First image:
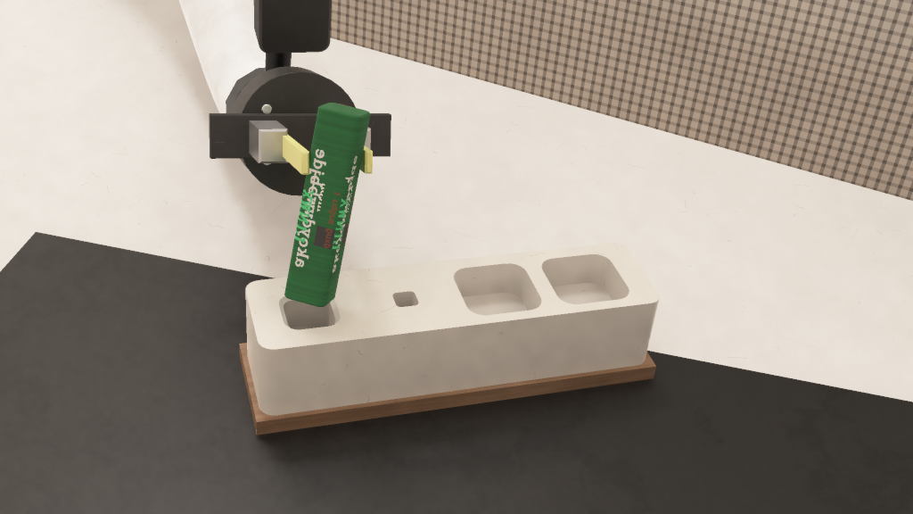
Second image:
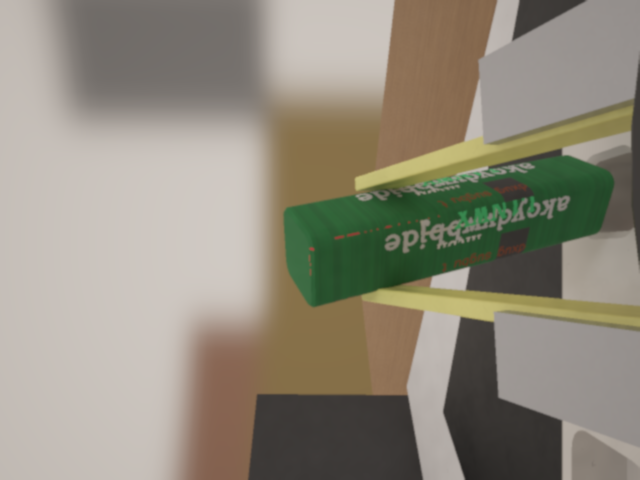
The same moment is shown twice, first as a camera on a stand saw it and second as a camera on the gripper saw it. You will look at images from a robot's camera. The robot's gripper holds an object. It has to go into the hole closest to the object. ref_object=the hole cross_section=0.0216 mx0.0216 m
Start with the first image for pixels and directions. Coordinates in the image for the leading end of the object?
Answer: (309, 297)
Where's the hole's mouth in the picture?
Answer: (309, 310)
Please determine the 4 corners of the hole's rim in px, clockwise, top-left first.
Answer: (281, 298), (328, 292), (337, 322), (289, 327)
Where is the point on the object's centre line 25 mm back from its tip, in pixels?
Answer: (319, 244)
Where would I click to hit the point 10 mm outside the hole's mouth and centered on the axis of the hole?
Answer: (309, 292)
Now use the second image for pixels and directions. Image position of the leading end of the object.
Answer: (580, 194)
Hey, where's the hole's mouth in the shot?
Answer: (606, 194)
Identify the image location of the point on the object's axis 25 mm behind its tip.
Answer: (510, 209)
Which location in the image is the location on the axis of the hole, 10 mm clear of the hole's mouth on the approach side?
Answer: (572, 193)
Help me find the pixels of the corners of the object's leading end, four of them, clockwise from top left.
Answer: (562, 154), (616, 175), (598, 235), (549, 209)
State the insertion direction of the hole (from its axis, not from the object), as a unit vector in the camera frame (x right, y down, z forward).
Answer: [1.00, 0.01, 0.02]
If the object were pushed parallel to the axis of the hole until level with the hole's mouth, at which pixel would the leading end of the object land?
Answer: (606, 194)
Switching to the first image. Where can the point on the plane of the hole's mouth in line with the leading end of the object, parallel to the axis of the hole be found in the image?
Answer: (309, 310)
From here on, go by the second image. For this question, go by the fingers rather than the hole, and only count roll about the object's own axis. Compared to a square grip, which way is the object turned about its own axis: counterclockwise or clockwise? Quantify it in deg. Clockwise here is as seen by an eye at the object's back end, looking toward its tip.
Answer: 29 degrees clockwise
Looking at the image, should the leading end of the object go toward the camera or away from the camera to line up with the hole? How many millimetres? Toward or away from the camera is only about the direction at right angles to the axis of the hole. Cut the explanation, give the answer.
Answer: 0.3 mm toward
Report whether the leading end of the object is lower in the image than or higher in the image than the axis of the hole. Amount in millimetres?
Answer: 0.0 mm
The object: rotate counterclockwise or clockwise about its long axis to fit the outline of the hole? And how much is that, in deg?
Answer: 31 degrees counterclockwise
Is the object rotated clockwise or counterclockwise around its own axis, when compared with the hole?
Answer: clockwise
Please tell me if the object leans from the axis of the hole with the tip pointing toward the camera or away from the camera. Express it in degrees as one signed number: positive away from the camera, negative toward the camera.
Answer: +18
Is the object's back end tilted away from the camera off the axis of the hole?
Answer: no
